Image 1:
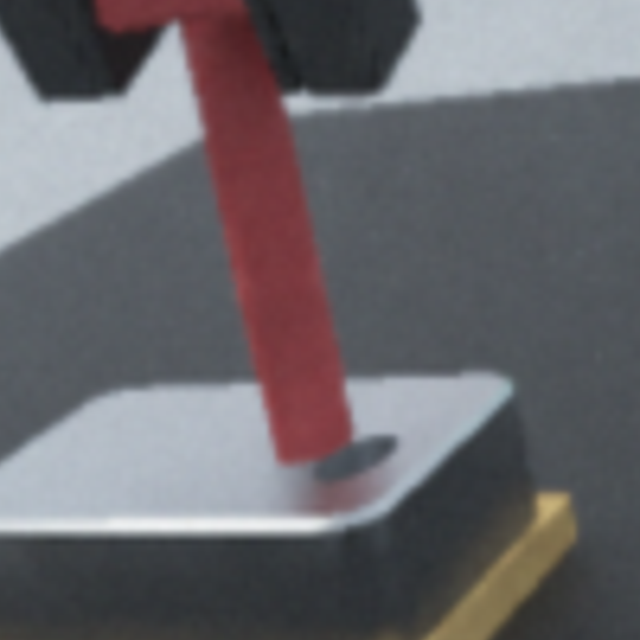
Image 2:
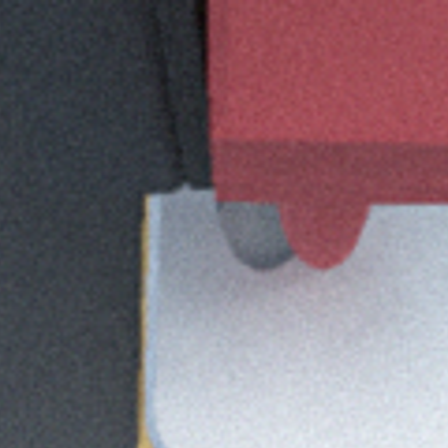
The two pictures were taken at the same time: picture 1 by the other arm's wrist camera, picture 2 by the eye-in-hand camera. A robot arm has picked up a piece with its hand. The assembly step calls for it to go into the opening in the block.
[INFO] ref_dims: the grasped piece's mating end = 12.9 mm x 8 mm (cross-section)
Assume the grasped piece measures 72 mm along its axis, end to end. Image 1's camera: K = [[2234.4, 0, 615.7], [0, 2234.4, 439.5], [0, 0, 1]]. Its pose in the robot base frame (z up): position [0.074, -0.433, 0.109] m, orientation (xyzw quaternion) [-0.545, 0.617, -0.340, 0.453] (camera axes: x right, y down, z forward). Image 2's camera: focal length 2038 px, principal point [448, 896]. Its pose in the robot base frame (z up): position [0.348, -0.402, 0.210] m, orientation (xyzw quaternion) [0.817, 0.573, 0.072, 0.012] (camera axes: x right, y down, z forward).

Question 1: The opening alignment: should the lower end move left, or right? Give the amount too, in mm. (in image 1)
Right, 4.2 mm

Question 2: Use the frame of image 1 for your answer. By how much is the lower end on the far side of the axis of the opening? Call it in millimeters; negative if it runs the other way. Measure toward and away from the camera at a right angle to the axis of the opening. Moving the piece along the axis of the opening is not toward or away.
2.9

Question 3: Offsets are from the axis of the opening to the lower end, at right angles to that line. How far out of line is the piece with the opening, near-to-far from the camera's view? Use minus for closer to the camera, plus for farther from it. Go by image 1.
+2.9 mm

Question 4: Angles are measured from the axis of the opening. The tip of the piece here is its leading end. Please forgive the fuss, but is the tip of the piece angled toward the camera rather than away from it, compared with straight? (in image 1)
Yes

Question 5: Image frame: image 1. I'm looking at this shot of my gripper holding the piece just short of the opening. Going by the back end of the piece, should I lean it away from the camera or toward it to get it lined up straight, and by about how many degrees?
Toward the camera, 3°

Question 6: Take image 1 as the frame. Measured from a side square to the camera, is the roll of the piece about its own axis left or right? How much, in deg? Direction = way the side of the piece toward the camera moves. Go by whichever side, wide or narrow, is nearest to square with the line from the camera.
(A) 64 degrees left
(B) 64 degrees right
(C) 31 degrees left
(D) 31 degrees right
C

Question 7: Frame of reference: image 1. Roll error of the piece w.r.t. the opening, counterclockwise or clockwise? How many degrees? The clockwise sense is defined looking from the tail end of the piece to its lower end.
Counterclockwise, 3 degrees

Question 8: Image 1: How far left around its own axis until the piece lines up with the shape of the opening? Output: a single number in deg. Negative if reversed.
3

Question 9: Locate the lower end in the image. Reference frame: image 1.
[315, 445]

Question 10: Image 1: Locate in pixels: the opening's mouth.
[357, 457]

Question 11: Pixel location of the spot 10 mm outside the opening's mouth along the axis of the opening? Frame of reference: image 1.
[336, 375]

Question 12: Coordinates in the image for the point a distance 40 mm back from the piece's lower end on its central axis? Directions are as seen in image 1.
[240, 99]

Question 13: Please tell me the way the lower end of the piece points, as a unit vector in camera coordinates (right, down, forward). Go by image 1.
[0.16, 0.94, 0.30]

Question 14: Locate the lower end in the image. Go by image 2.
[322, 194]

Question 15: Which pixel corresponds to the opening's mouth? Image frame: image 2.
[264, 194]

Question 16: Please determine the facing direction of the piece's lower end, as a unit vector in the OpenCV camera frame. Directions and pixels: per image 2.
[-0.10, -0.16, 0.98]

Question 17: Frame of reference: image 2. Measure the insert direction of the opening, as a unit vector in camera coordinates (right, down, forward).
[-0.10, -0.10, 0.99]

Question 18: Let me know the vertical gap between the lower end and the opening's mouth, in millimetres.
1.6 mm

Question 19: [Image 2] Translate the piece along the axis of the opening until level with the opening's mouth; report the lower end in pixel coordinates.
[321, 199]

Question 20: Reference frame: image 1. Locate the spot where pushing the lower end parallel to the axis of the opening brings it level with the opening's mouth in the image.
[319, 458]

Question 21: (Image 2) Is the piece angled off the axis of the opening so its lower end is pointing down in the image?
No
